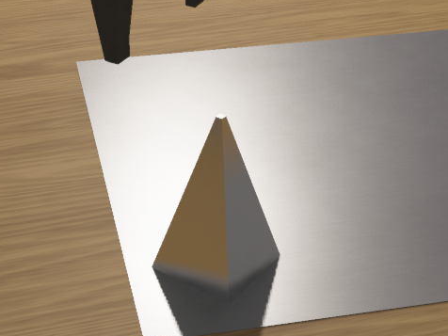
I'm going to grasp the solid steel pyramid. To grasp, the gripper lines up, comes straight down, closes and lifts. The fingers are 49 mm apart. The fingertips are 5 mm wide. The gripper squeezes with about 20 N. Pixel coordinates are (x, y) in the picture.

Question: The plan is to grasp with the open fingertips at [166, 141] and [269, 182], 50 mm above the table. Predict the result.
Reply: It's held firmly, and lifts cleanly.
